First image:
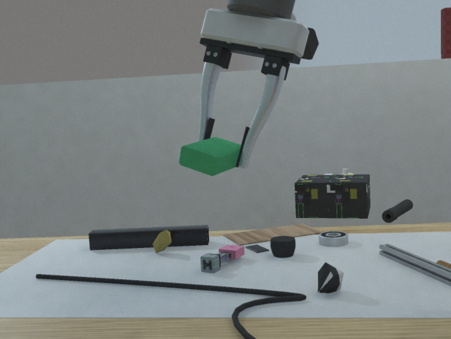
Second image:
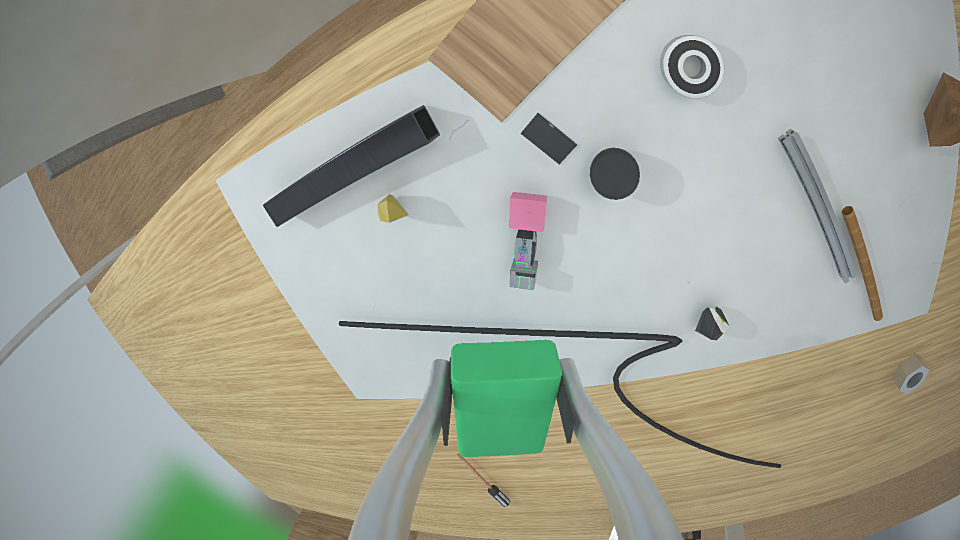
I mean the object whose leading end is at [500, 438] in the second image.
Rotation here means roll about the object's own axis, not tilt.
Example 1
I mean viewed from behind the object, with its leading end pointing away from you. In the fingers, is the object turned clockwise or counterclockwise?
Counterclockwise
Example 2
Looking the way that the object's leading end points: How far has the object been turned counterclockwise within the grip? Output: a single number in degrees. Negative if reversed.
2.7
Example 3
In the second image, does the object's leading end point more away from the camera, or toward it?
Away
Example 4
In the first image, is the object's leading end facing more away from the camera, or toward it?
Toward
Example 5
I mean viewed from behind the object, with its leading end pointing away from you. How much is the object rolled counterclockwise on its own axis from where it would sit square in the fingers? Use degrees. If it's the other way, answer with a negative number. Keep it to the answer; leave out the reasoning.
2.7
